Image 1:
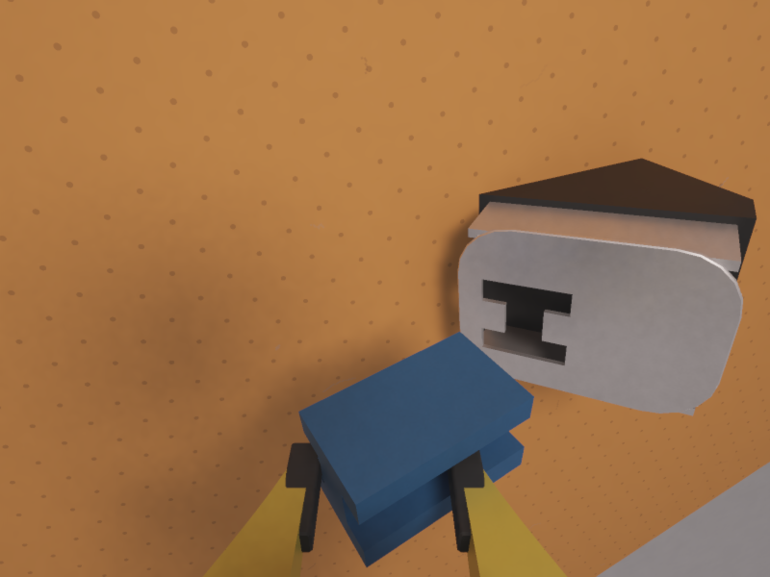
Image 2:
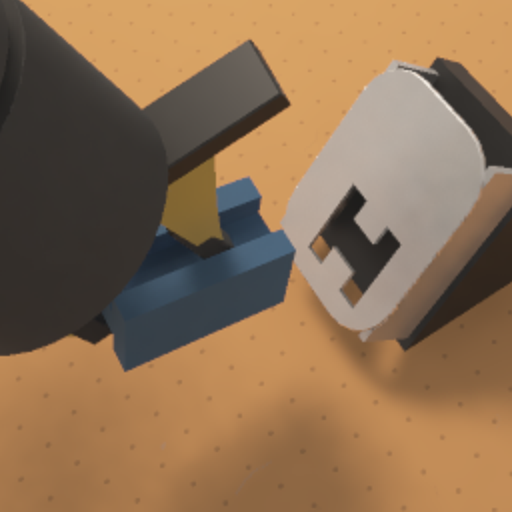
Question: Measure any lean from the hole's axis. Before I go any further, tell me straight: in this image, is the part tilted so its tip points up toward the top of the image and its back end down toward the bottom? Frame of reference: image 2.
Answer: Yes
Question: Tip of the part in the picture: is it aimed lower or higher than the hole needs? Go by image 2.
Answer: higher
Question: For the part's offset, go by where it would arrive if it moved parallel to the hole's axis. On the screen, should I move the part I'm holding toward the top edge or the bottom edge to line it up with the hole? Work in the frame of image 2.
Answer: bottom
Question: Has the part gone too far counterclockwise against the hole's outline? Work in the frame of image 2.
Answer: No
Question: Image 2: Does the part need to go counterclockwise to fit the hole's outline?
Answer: Yes
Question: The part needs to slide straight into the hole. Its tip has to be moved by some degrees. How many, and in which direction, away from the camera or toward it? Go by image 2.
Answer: 22 degrees, away from the camera.
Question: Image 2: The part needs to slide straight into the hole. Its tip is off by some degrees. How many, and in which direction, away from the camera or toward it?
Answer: 22 degrees, toward the camera.
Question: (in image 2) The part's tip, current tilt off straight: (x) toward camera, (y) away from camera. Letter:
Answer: x
